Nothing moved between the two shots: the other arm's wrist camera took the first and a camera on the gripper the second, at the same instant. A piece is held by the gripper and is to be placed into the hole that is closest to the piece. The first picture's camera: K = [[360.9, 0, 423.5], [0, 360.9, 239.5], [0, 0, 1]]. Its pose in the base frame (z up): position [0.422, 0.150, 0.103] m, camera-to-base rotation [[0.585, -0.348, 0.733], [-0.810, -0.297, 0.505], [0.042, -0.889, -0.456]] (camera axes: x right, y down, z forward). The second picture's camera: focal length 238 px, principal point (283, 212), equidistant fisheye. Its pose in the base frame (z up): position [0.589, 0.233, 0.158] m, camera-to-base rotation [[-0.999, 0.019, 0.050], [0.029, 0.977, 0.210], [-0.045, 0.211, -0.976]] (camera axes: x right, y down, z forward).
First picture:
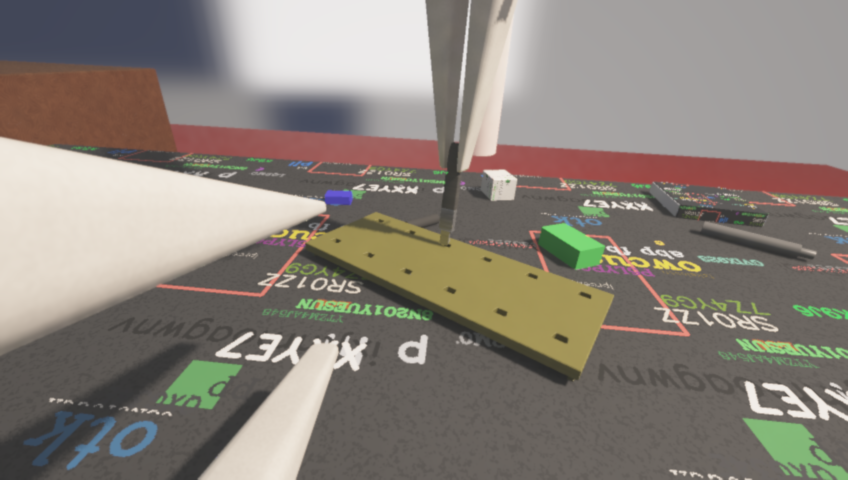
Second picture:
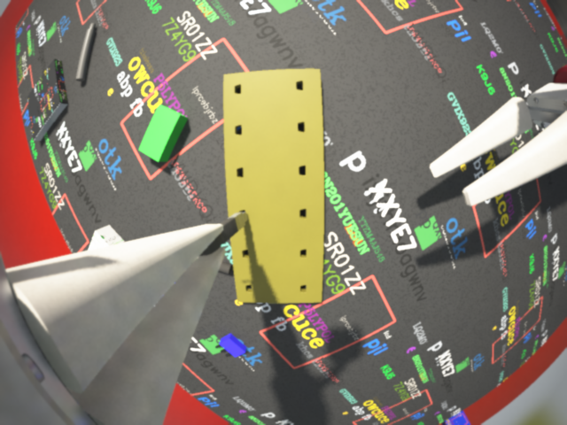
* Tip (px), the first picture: (444, 244)
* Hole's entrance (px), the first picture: (446, 244)
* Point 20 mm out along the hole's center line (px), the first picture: (448, 220)
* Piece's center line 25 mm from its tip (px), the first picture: (448, 212)
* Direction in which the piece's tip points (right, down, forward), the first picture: [-0.10, 0.92, 0.37]
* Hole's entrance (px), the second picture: (242, 215)
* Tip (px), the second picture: (245, 215)
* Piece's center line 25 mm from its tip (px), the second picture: (234, 223)
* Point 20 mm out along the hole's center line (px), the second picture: (236, 221)
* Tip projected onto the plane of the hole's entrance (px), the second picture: (245, 215)
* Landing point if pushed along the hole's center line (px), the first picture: (444, 245)
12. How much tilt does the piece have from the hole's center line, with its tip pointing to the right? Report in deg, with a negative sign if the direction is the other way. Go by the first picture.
-2.8
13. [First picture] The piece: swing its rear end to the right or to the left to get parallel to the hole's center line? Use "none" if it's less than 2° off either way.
Left
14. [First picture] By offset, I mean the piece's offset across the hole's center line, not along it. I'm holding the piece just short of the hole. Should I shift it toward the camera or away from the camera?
I should shift it away from the camera.
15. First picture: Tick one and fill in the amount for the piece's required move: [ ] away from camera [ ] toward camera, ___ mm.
Away from camera, 2.1 mm
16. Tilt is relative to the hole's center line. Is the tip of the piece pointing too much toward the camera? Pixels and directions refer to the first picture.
Yes
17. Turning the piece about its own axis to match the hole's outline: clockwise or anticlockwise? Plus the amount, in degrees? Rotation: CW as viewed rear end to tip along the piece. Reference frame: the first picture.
Unclear from this view: probably between 31.0° clockwise and 3.0° clockwise. A closer look or another angle would help.
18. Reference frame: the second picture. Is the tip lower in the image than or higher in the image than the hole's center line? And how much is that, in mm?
0.1 mm lower
